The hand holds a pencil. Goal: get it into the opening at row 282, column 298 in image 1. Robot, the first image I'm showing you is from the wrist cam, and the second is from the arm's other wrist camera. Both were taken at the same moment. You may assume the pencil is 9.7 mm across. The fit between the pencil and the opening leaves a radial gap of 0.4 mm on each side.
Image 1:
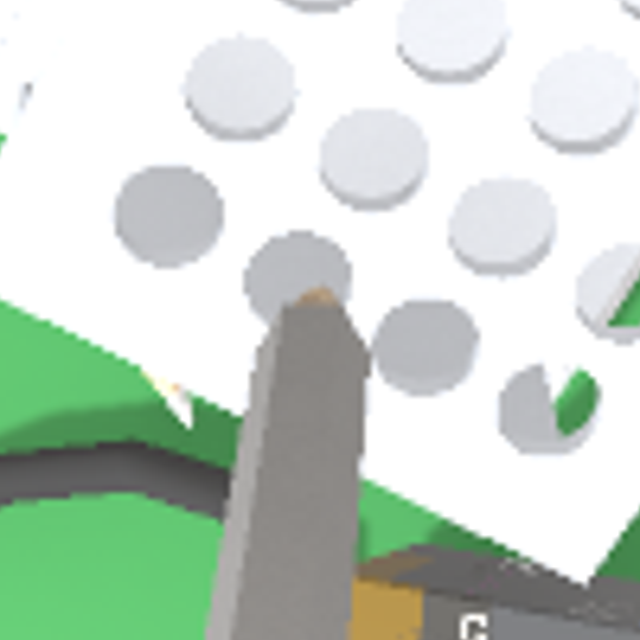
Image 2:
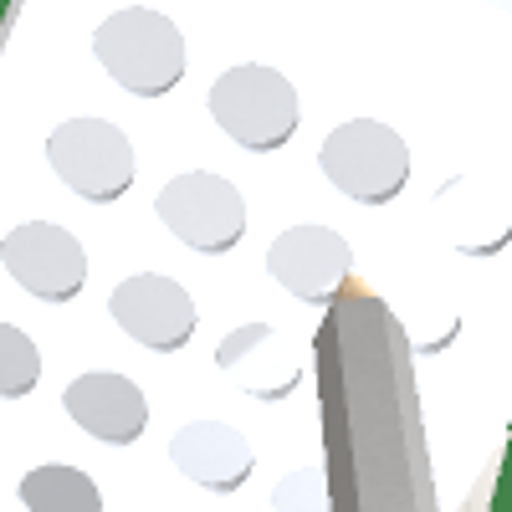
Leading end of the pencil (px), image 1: (321,286)
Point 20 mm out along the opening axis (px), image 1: (305,377)
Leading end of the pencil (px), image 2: (350,270)
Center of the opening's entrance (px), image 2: (364,163)
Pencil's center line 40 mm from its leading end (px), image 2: (376,455)
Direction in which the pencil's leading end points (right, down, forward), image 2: [-0.07, -0.54, 0.84]
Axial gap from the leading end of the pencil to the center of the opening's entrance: 15.6 mm
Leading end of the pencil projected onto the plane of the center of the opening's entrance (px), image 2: (353,219)
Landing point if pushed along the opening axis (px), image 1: (315,215)

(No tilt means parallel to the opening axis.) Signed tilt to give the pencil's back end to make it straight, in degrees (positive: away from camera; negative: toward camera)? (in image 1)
+4°

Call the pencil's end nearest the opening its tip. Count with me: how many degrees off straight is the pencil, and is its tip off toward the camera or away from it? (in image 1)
4 degrees, away from the camera.

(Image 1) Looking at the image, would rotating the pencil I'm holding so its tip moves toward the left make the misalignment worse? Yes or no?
No

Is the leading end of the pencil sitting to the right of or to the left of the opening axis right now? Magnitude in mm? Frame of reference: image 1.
Right, 2.0 mm

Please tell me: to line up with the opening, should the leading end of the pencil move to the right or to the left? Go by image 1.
Left

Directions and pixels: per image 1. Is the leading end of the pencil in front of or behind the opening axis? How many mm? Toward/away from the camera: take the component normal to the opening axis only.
In front, 6.5 mm

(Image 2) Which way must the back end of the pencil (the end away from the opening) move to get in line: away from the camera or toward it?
Toward it
